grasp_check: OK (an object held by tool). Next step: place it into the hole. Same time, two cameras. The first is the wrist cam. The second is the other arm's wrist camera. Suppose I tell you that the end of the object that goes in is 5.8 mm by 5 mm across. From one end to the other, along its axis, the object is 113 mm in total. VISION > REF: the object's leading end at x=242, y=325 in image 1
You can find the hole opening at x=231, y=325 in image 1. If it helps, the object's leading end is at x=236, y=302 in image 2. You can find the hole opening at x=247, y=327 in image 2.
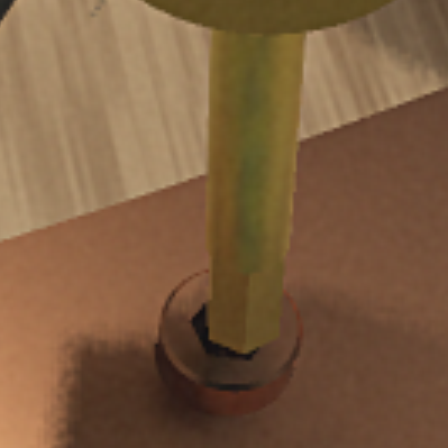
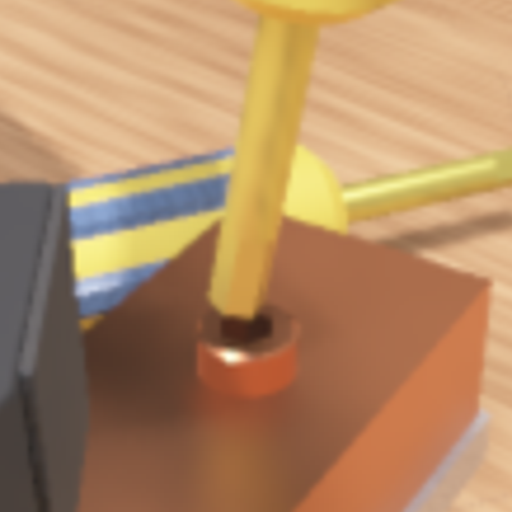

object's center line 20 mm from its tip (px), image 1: x=252, y=144
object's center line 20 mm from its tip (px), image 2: x=266, y=141
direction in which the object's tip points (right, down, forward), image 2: [-0.16, 0.77, 0.62]
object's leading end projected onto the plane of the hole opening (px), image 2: x=236, y=323
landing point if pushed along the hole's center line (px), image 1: x=238, y=340
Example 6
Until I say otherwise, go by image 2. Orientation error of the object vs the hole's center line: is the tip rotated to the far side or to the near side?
far side
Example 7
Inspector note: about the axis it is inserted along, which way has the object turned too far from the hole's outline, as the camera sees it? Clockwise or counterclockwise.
clockwise
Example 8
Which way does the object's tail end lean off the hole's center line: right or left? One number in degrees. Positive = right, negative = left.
8.4
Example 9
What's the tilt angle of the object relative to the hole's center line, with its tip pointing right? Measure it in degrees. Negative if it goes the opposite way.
-8.4
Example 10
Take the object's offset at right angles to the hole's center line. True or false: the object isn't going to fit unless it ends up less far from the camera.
True
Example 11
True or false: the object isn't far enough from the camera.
False
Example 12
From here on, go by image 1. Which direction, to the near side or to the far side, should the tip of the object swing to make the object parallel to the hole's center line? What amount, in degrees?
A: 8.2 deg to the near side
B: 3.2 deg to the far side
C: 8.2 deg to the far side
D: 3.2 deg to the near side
C
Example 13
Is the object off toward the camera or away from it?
toward
